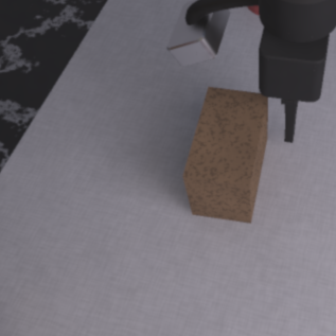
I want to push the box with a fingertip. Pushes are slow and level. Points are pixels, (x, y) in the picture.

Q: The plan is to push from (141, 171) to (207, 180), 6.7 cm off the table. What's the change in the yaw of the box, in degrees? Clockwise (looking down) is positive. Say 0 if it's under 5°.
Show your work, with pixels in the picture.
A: In the picture, it goes mostly right.
The center of mass is at (229, 155). Projected to the push's height, it's at (228, 138).
The push's line passes below the center of mass.
Pushing right, below the center of mass, turns it counterclockwise.
Answer: -18
